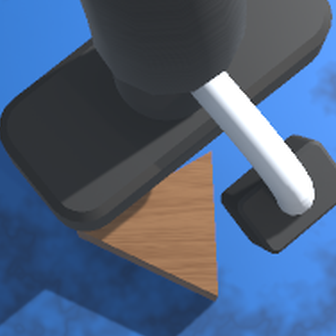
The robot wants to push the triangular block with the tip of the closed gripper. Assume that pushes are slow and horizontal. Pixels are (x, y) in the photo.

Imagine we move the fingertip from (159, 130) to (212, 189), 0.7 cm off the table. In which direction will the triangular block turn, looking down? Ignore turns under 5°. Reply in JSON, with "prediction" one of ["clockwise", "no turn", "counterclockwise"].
{"prediction": "clockwise"}
